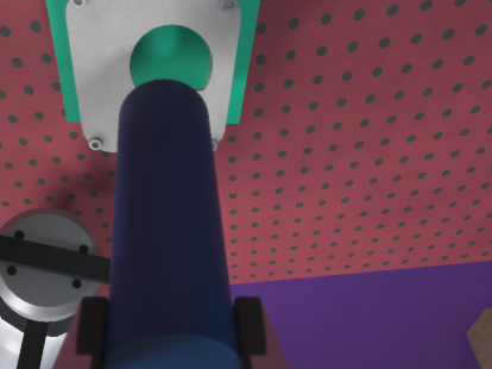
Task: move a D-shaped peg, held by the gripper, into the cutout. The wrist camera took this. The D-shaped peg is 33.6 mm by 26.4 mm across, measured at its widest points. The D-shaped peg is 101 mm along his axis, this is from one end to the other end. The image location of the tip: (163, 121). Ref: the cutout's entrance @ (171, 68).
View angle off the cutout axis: 29.5 deg
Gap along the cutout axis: 32 mm
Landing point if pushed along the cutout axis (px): (162, 74)
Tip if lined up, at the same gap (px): (173, 116)
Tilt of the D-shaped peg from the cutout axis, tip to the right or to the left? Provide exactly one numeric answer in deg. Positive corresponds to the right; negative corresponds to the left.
-0.3
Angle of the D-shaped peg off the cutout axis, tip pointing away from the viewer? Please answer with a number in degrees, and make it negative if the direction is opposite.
0.2
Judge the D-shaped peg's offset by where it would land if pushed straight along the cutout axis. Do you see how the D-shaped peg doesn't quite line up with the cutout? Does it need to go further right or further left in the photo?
It needs to go further right.
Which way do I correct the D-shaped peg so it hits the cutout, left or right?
right
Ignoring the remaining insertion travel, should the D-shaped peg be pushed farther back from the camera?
No.
